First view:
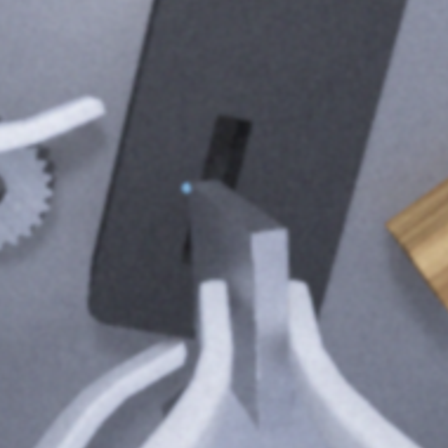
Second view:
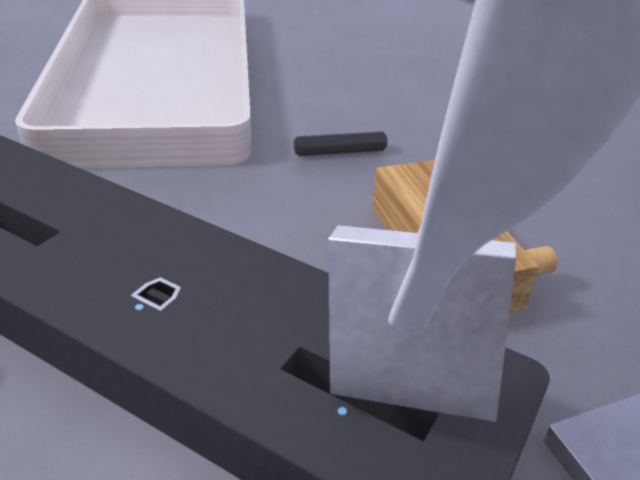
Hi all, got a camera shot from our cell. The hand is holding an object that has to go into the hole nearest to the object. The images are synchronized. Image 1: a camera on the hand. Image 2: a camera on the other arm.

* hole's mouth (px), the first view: [216, 193]
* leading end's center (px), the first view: [205, 258]
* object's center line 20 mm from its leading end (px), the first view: [236, 291]
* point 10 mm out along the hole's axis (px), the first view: [222, 210]
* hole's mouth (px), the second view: [357, 390]
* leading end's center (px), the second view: [412, 398]
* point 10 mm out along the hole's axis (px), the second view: [360, 362]
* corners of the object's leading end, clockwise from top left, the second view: [338, 376], [497, 402], [496, 422], [330, 394]
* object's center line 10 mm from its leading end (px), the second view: [414, 360]
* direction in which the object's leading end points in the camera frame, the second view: [0.02, 0.91, 0.42]
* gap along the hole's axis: 7 mm
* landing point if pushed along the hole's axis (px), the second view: [409, 416]
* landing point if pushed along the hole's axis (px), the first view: [202, 245]
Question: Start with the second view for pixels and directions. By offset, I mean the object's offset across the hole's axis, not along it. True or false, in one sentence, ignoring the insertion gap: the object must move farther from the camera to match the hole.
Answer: True, it must move farther from the camera.
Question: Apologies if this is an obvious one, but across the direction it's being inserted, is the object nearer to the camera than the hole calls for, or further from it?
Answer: nearer
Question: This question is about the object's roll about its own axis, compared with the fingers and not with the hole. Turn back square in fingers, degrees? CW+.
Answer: +2°
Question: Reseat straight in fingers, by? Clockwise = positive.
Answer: +2°
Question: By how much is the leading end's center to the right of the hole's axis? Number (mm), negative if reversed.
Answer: 13
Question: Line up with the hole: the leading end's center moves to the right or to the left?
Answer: left
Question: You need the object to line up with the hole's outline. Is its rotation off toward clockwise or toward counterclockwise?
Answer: It's off toward counterclockwise.
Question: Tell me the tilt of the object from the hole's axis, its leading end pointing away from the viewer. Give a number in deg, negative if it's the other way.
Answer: -12
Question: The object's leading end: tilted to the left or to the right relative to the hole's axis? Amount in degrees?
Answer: right, 6 deg
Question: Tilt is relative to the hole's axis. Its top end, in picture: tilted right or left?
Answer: left
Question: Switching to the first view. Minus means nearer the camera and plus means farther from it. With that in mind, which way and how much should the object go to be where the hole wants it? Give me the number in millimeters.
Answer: -12 mm
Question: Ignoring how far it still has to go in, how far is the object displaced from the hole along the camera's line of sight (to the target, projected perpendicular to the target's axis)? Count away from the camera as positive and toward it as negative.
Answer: +12 mm
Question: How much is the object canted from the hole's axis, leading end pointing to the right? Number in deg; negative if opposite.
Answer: -13
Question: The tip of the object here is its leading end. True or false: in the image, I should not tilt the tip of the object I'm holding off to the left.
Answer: True
